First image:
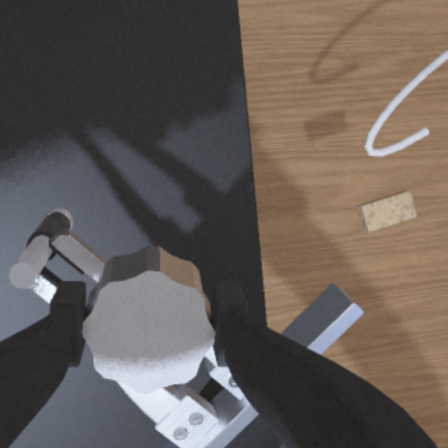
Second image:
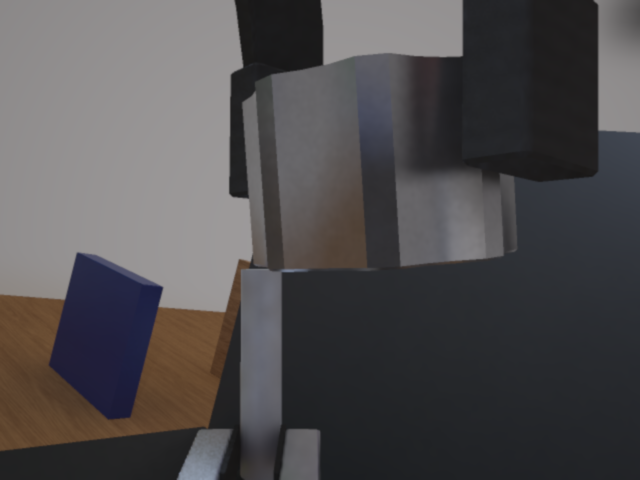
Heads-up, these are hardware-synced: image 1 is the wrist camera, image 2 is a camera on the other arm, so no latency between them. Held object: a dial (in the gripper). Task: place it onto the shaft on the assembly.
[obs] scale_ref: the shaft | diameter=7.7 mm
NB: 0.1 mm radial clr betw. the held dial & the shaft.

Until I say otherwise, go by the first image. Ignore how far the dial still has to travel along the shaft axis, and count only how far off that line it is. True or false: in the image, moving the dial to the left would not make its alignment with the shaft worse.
True

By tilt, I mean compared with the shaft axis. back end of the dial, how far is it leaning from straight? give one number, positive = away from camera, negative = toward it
+4.7°

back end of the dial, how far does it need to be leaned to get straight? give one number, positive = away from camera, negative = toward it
-4.7°
